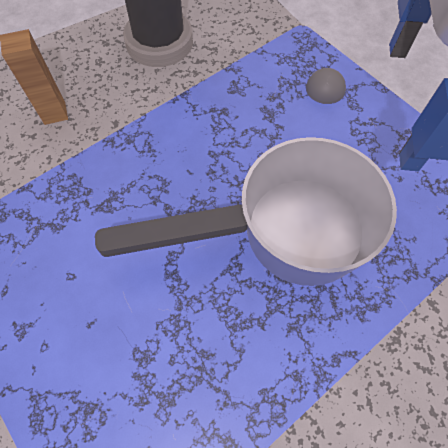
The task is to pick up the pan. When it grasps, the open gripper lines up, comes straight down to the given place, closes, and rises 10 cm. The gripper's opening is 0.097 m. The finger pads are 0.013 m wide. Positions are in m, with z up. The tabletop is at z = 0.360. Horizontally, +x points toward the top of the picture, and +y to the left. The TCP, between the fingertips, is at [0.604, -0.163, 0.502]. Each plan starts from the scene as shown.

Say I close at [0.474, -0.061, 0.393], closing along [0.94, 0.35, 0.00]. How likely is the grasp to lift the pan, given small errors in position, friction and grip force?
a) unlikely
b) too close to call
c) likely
a

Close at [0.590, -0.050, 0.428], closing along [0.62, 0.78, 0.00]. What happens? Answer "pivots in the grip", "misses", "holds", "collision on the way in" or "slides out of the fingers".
misses

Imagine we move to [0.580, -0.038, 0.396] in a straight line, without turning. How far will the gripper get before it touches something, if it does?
About 0.122 m

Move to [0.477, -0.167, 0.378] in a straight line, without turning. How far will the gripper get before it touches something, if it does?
About 0.112 m
